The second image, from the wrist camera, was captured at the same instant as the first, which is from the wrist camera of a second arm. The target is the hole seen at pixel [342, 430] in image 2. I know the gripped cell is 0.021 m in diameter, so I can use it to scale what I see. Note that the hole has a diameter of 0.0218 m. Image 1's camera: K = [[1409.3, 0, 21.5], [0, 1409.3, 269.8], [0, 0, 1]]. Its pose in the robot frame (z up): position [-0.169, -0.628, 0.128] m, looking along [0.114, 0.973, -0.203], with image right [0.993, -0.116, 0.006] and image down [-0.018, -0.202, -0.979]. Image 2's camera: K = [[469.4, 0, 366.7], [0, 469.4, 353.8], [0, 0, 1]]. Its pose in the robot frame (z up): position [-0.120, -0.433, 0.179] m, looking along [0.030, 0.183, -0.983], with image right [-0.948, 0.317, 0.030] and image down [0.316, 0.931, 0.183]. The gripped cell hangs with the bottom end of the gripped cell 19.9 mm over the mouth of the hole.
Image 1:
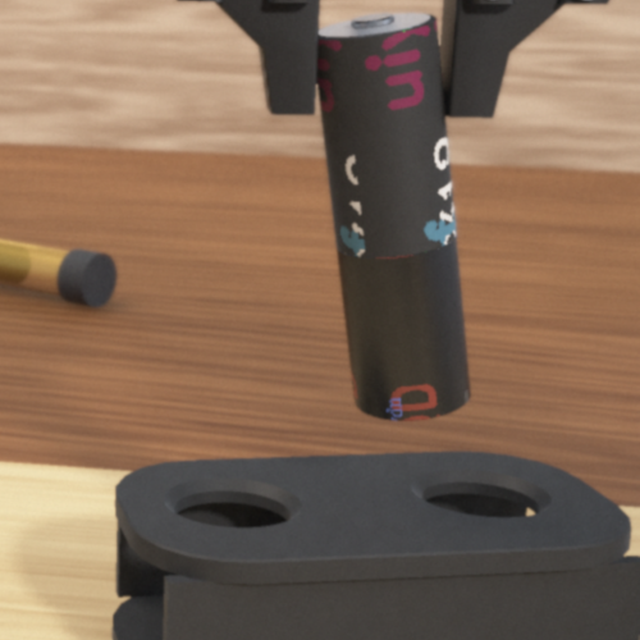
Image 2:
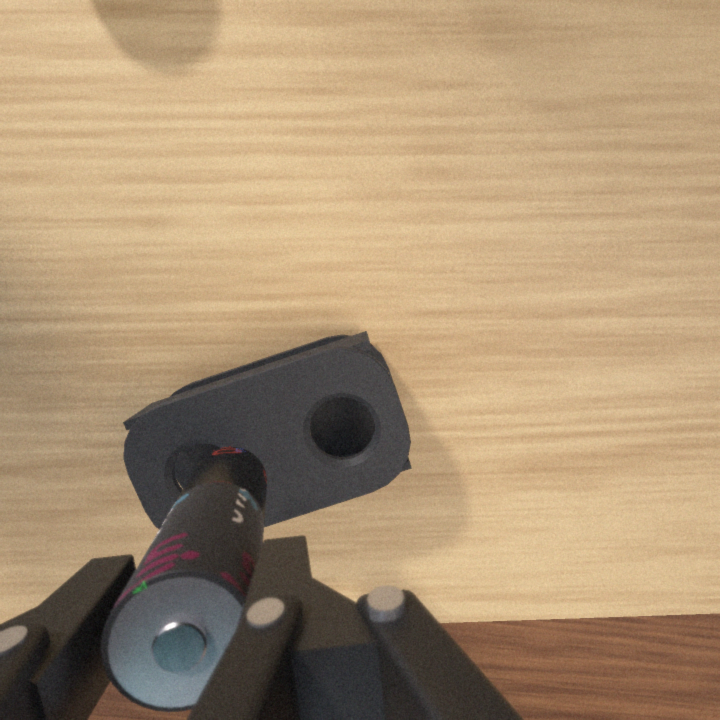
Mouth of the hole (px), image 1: (232, 501)
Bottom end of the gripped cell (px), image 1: (412, 398)
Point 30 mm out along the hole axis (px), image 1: (238, 346)
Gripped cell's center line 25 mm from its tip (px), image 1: (398, 271)
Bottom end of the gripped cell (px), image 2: (229, 482)
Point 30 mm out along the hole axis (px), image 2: (339, 469)
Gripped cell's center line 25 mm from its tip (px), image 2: (219, 516)
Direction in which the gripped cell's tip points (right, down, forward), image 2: [-0.19, -0.06, 0.98]
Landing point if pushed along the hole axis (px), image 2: (245, 455)
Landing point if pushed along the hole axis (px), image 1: (405, 500)
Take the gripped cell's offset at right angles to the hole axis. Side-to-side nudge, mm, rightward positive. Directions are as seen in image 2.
27 mm
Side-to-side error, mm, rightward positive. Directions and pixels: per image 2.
-27 mm
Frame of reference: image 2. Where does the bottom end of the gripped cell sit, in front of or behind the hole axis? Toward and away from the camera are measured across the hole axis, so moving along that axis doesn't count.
Behind
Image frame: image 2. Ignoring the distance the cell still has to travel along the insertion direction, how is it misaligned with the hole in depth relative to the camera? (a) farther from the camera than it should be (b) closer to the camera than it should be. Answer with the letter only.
a
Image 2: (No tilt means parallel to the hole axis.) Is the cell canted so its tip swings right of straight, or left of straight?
Left
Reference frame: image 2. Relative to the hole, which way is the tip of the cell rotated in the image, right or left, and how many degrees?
Left, 6 degrees
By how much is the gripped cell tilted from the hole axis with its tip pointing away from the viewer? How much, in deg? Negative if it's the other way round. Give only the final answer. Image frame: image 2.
10
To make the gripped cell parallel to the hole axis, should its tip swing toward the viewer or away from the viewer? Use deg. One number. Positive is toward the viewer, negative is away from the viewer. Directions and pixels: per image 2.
10
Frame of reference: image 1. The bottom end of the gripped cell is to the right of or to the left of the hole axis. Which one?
Right
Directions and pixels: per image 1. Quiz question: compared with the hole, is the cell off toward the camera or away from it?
Away from it
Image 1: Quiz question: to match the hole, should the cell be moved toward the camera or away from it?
Toward it
